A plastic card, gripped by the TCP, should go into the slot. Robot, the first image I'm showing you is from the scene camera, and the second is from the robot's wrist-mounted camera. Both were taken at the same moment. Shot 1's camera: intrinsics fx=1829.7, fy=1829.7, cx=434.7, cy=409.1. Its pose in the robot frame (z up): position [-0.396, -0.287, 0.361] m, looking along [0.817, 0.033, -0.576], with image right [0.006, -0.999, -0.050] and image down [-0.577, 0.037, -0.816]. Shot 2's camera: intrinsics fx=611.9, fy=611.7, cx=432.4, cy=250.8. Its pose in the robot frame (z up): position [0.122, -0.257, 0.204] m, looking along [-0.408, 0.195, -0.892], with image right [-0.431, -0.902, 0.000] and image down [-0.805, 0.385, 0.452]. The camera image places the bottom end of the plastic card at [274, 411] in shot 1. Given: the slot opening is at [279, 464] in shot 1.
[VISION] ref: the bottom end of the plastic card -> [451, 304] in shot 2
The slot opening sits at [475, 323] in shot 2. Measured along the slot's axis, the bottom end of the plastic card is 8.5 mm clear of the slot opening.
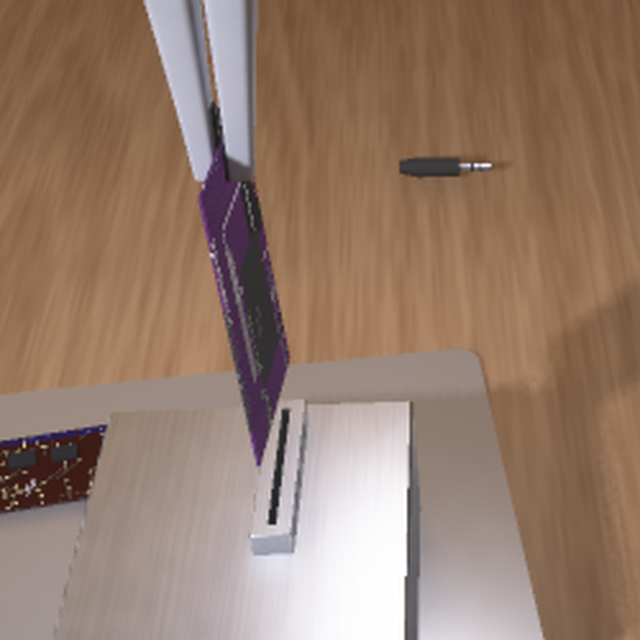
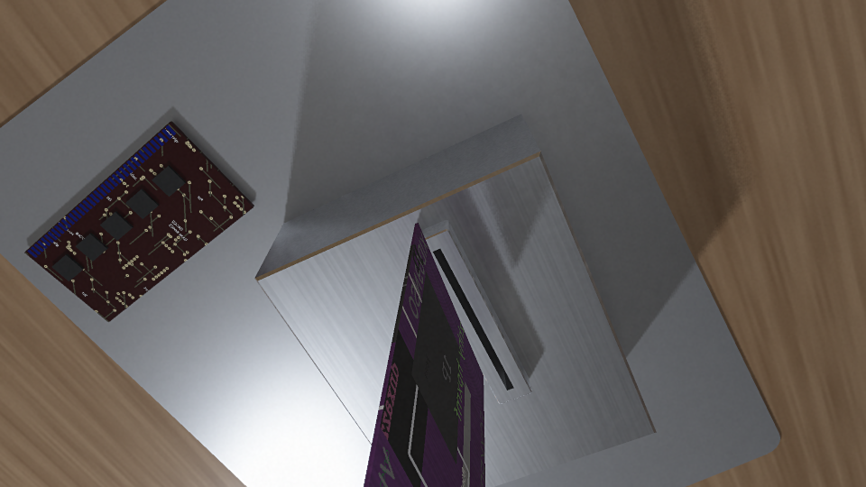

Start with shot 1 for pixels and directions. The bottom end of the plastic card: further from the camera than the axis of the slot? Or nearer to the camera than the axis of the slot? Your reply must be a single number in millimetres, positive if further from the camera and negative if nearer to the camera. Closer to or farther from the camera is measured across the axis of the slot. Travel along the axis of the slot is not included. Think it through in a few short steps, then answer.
Shot 1: tip at [274, 411], slot at [279, 464]
Shot 2: tip at [451, 304], slot at [475, 323]
Let g be the gap along the axis, d the offset away from shot 1's camera, and s the offset to the right in shot 1
s ≈ 0.4 mm
In shot 1 it looks 15.4 mm out along the axis: 0.8 g + 0.59 d = 15.4
In shot 2 it looks -6.1 mm out along the axis: 0.56 g - 0.74 d - 0.37 s = -6.1
Solving: g = 8.5 mm, d = 14.5 mm
So: +14.5

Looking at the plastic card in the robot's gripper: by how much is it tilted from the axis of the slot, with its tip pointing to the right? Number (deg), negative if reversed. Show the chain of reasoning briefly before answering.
Tip at [274, 411]
50 mm back along its center line: [243, 263]
If it were straight, that would be at [256, 262]
The difference has a component of 12.5 px to the left
At about 3.66 px/mm, that's 12.5 / 3.66 = 3.4 mm
Its back end leans asin(3.4 / 50) = 4° that way, so its tip points to the right
So: +4

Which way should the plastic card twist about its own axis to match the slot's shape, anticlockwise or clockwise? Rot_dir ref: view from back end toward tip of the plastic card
anticlockwise
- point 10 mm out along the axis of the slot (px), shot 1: [275, 435]
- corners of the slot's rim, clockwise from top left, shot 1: [282, 408], [290, 408], [276, 524], [267, 525]
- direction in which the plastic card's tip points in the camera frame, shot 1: [0.12, 0.81, 0.57]
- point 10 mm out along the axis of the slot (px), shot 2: [477, 343]
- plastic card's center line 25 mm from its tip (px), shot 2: [448, 360]
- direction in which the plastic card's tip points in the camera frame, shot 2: [0.06, -0.48, 0.88]
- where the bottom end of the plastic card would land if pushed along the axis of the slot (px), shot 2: [450, 289]
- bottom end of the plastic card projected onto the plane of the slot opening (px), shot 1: [277, 434]
